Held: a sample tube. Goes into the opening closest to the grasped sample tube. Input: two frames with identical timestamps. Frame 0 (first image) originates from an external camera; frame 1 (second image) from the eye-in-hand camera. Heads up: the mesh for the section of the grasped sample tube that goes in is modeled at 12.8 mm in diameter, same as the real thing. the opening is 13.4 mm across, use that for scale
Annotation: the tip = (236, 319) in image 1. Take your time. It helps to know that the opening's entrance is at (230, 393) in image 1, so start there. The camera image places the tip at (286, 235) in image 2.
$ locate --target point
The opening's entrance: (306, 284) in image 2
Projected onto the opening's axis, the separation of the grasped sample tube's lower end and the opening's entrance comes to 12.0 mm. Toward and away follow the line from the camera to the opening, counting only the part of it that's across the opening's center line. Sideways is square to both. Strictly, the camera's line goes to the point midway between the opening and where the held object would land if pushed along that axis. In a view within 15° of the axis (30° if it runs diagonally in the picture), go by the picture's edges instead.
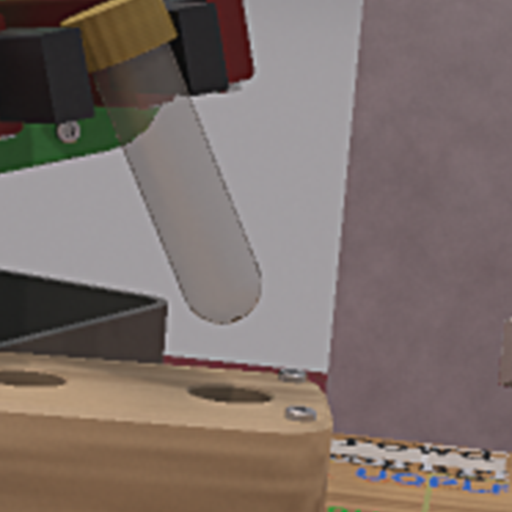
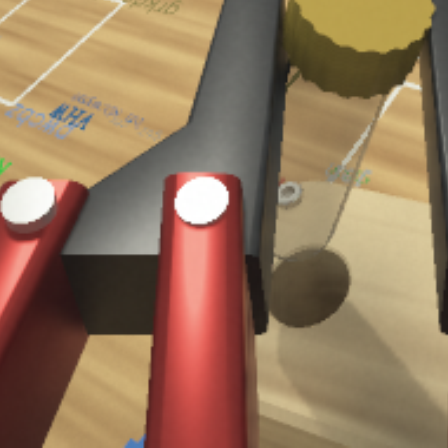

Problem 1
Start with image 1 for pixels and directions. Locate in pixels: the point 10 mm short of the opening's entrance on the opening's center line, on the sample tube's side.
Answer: (236, 331)
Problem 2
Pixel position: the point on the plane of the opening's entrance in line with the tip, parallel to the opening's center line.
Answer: (230, 393)
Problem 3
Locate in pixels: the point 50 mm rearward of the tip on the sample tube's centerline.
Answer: (116, 24)
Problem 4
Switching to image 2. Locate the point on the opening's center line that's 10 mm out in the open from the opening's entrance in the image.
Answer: (289, 243)
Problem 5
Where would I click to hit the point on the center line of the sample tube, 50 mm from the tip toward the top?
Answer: (358, 13)
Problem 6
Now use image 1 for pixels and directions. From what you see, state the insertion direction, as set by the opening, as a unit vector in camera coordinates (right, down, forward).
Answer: [-0.09, 0.98, 0.18]
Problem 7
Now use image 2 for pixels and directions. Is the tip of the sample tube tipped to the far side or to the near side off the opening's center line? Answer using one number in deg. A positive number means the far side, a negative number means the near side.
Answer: 18.6
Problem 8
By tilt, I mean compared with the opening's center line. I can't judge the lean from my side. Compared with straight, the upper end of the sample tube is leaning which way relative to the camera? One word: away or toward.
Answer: toward
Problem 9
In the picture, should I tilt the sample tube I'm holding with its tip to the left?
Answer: No
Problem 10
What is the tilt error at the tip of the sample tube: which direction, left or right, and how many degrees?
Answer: Left, 19.4°
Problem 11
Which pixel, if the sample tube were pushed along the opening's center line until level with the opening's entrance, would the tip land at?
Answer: (307, 284)
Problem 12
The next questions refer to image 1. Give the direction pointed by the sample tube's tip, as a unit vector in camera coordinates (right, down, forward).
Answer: [0.36, 0.90, 0.23]
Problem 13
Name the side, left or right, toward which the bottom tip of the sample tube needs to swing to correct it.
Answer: left
